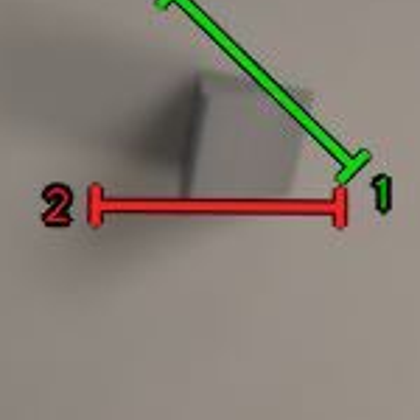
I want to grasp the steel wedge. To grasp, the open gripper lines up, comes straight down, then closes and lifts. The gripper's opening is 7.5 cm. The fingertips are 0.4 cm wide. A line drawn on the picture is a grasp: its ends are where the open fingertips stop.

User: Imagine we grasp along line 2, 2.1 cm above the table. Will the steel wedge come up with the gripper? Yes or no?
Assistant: No
